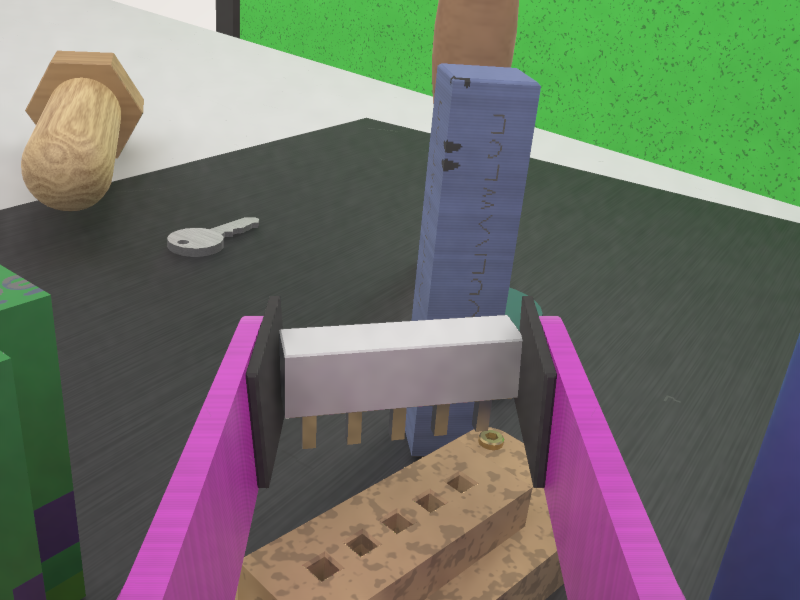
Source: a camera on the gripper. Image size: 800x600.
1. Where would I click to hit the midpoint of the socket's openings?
(397, 520)
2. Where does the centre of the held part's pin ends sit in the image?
(396, 435)
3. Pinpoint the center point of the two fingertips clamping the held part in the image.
(401, 348)
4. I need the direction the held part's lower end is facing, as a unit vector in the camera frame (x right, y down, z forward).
[-0.06, 0.89, 0.45]
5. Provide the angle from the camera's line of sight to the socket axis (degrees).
49
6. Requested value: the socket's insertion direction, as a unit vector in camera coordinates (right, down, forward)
[-0.08, 0.90, 0.43]
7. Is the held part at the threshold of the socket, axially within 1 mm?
No
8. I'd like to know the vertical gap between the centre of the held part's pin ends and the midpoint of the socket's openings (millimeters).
5.7
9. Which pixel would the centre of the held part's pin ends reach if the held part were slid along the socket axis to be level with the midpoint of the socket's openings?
(393, 461)
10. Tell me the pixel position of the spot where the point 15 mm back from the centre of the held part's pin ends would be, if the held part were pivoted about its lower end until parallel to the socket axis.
(403, 364)
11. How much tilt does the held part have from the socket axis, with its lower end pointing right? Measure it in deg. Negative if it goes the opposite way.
1
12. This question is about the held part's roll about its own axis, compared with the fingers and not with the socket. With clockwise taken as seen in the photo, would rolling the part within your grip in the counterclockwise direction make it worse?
Yes
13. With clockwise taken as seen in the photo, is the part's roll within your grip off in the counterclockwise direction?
Yes
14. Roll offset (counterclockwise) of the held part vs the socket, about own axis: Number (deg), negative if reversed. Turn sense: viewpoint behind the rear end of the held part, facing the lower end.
-31
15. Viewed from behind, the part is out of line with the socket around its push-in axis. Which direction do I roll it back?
Counterclockwise
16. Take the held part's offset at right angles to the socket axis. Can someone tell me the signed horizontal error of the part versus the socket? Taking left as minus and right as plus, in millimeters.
-1.7 mm
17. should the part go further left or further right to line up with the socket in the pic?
further right
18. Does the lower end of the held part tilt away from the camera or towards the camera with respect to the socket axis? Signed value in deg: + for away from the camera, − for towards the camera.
1
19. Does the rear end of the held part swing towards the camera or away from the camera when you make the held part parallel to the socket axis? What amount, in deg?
1 degree away
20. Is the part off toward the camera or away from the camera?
away from the camera
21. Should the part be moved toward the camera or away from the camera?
toward the camera
